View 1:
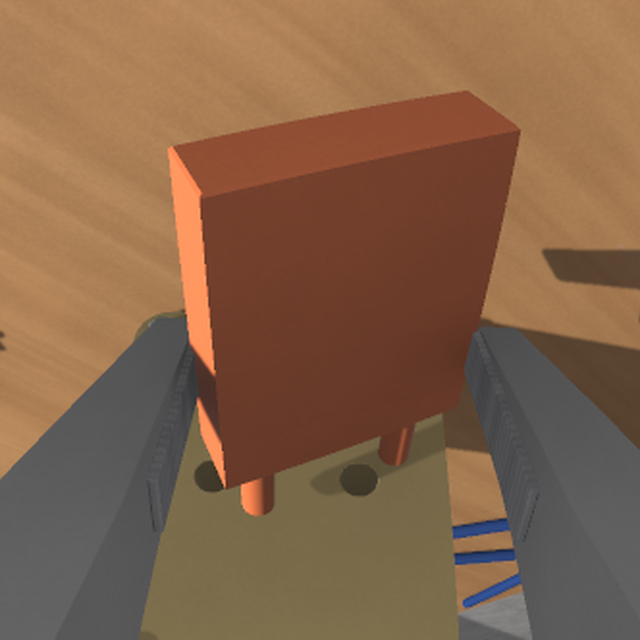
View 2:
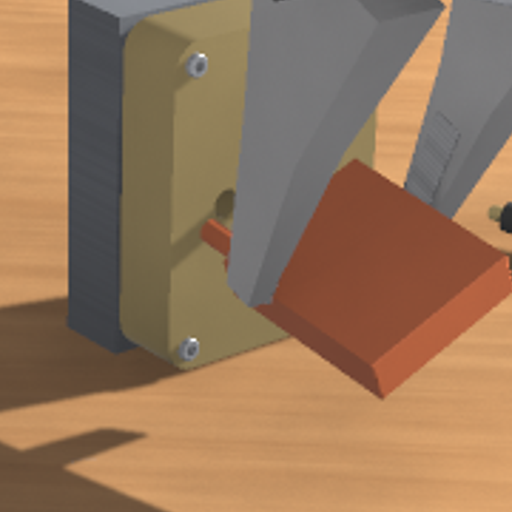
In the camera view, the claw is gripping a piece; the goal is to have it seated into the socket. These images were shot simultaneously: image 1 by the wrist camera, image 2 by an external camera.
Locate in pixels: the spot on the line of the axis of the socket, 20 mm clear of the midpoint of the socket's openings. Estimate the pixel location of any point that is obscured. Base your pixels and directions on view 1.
x=283, y=415

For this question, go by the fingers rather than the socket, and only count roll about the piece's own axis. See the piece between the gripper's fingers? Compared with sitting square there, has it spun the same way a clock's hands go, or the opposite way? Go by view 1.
It has spun the opposite way to a clock's hands, by 26°.

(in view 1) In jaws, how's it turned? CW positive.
-26°

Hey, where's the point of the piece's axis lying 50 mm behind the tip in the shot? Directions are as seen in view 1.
x=346, y=247

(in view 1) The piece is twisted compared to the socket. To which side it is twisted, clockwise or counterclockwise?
Counterclockwise

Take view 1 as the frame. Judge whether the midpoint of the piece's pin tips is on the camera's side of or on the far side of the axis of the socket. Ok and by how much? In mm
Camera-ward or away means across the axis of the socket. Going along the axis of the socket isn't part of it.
Camera's side, 1 mm

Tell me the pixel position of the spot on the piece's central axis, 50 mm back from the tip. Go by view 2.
x=395, y=294

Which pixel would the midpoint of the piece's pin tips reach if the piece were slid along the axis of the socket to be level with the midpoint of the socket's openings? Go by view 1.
x=327, y=484

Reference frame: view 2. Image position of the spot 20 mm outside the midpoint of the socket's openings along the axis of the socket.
x=328, y=219

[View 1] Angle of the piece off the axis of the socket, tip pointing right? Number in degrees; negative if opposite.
-1

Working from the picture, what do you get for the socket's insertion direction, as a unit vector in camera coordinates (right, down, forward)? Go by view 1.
[0.06, 0.67, 0.74]

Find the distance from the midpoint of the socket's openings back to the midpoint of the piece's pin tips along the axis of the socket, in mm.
2 mm

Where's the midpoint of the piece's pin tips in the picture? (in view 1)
x=327, y=479

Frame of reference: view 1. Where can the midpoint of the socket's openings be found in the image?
x=286, y=477

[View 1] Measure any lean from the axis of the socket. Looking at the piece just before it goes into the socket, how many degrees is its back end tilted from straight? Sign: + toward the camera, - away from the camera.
-6°

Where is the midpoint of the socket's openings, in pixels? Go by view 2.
x=269, y=191

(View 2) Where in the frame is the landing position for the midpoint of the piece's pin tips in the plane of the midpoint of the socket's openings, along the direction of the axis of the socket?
x=245, y=193

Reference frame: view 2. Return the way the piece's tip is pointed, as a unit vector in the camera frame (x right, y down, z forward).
[-0.66, -0.50, 0.56]

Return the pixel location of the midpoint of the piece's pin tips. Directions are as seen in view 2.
x=250, y=196

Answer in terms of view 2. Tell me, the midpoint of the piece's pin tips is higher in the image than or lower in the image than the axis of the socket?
Lower

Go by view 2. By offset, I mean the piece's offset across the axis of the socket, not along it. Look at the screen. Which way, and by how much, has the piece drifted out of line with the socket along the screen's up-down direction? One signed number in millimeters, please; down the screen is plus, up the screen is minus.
+3 mm
